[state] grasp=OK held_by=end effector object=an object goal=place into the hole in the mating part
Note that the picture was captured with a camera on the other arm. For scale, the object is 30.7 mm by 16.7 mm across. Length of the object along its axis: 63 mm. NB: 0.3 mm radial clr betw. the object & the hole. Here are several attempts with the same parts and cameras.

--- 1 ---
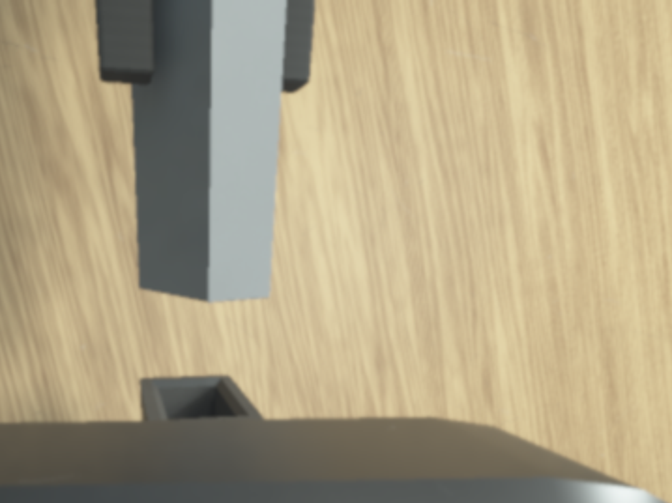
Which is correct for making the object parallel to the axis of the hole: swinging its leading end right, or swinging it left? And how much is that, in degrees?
0°
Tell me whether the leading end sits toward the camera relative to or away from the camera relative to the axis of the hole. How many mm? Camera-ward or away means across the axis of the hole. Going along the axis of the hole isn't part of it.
Toward, 5.6 mm
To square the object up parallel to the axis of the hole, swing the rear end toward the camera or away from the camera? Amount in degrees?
0°
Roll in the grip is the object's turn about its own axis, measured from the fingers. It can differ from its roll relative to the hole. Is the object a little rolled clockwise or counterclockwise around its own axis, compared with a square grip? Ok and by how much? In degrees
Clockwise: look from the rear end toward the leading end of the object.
Counterclockwise, 25°

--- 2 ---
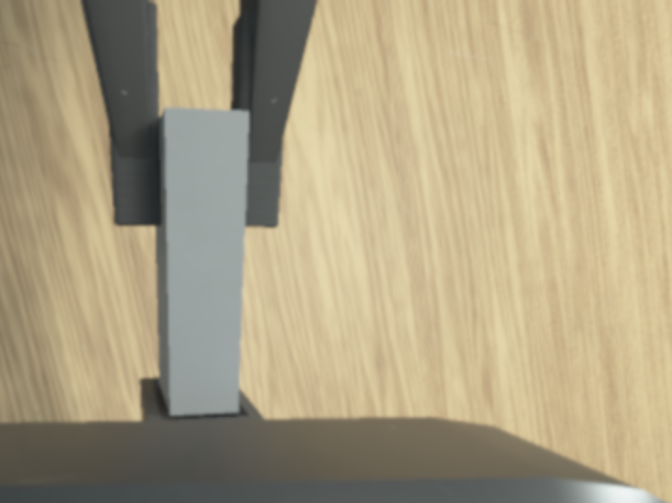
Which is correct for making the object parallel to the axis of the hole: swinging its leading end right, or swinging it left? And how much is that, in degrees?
0°
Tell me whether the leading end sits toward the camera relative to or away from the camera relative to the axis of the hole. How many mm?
0.0 mm
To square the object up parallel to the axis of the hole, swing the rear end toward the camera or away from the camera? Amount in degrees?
0°
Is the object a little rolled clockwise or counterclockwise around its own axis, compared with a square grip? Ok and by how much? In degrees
0°

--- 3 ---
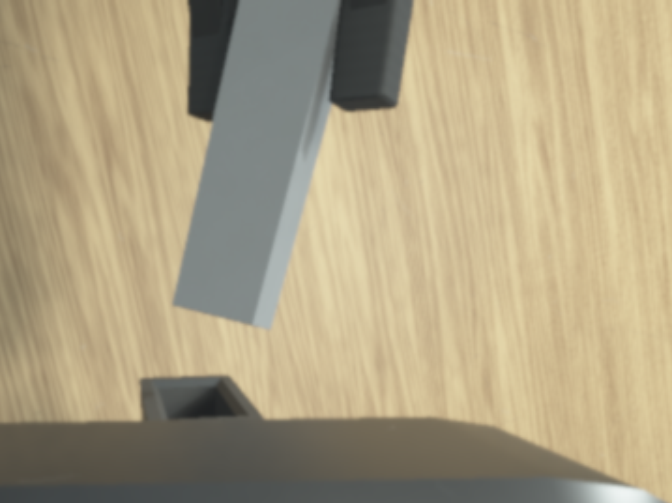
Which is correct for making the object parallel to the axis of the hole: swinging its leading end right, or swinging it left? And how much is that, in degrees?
Right, 13°
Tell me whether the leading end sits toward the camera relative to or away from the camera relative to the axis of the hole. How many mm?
Toward, 15.4 mm
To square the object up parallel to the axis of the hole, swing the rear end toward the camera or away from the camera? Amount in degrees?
Toward, 8°
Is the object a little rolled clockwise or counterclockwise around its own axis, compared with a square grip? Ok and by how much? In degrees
Counterclockwise, 19°

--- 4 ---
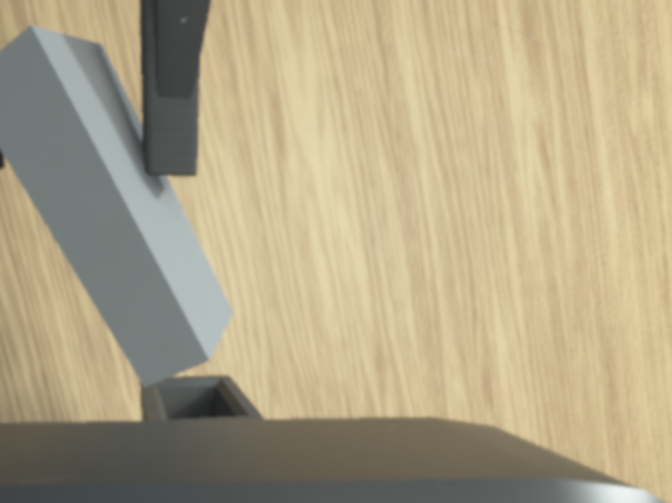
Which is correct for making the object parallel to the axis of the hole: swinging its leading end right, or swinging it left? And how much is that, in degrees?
Left, 28°
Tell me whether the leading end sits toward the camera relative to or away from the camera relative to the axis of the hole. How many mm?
Toward, 9.9 mm
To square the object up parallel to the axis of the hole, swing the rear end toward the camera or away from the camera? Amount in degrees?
Away, 3°
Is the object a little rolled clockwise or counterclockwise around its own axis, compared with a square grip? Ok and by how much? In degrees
Clockwise, 25°

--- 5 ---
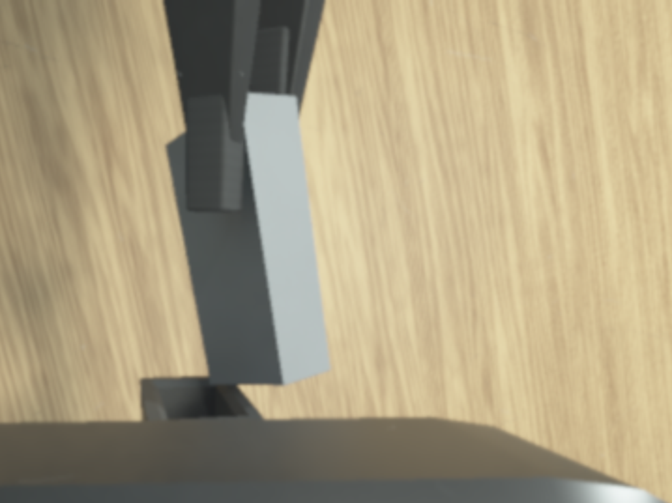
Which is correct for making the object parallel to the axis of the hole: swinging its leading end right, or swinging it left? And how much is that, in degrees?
Left, 12°
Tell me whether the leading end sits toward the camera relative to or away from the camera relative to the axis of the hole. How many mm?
Away, 5.1 mm
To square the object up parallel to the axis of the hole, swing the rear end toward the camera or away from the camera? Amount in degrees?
Toward, 7°
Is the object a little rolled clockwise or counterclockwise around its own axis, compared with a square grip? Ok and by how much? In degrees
Clockwise, 28°
